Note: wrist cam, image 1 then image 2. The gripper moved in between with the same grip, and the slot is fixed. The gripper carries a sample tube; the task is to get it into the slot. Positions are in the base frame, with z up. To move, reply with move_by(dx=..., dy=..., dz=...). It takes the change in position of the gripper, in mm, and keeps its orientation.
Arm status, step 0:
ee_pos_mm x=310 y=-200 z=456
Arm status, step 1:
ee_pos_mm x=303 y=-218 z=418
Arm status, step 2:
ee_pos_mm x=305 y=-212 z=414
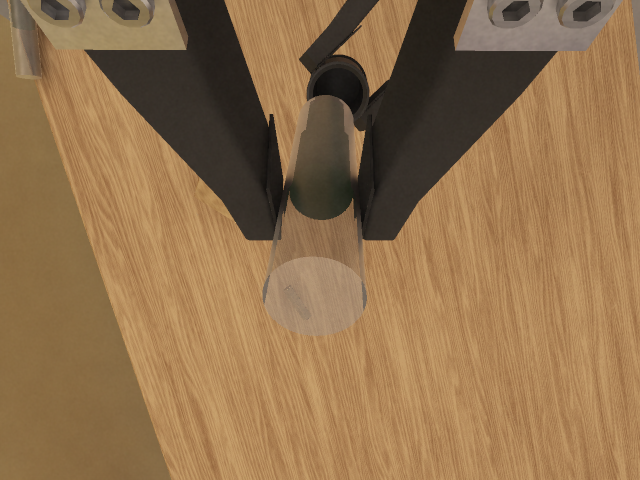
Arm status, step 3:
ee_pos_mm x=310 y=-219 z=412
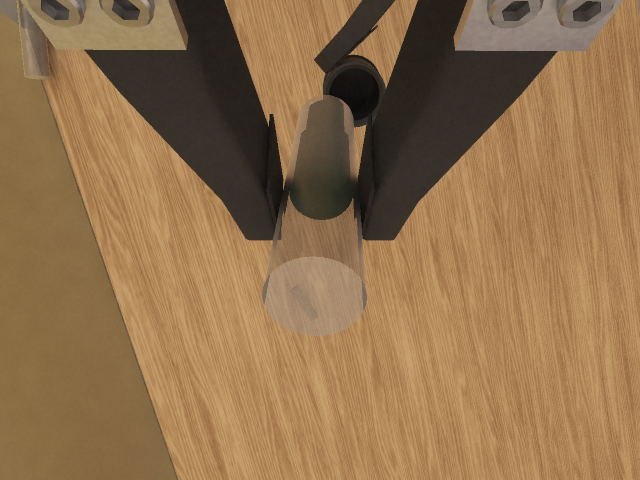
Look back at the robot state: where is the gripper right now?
x=310 y=-219 z=412

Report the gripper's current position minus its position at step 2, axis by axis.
x=5 y=-7 z=-2

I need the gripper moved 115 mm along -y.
move_by(dx=0, dy=-115, dz=0)
